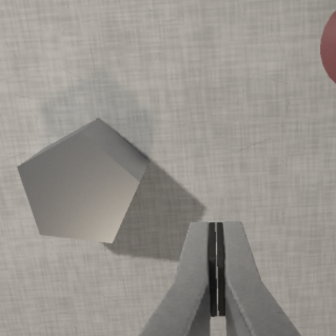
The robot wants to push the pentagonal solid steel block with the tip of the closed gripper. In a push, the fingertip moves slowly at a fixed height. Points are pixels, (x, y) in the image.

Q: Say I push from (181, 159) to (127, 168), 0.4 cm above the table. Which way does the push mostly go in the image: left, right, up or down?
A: left

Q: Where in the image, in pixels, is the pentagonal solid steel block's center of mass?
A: (87, 181)

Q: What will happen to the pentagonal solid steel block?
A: It slides along with almost no turn.
